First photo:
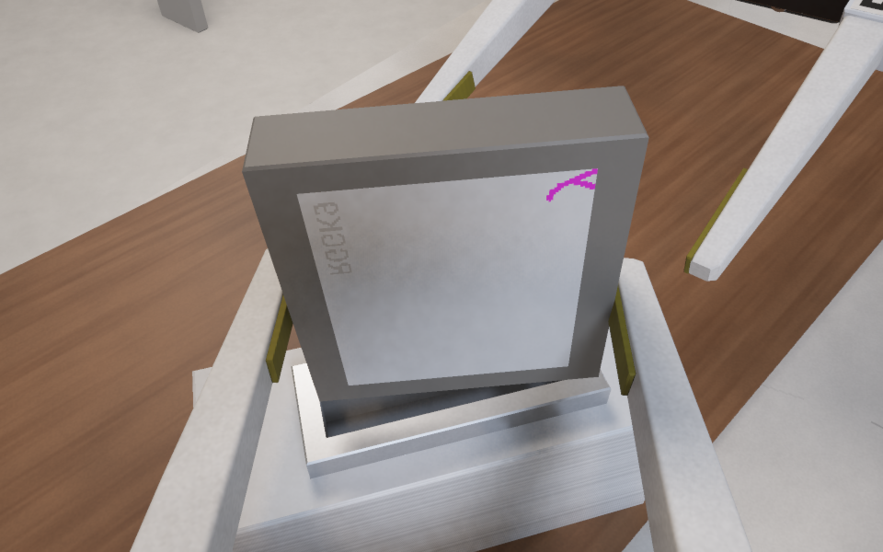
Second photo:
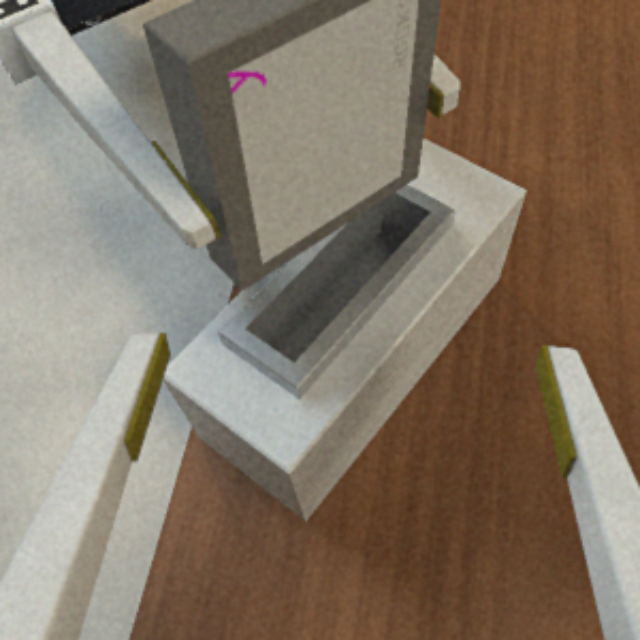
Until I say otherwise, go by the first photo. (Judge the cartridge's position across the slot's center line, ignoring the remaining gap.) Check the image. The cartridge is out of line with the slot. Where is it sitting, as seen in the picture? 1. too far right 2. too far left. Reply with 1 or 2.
1
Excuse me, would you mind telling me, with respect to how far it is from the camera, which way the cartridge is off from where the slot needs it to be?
Too near the camera
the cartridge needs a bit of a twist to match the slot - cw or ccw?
ccw
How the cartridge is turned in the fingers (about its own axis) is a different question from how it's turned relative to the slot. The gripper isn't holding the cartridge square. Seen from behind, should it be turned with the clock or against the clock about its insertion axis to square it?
It should be turned with the clock.
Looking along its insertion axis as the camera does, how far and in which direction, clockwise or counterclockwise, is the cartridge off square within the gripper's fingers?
It's 6.1° counterclockwise off square in the fingers.
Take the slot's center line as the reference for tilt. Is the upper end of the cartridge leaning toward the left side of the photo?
Yes
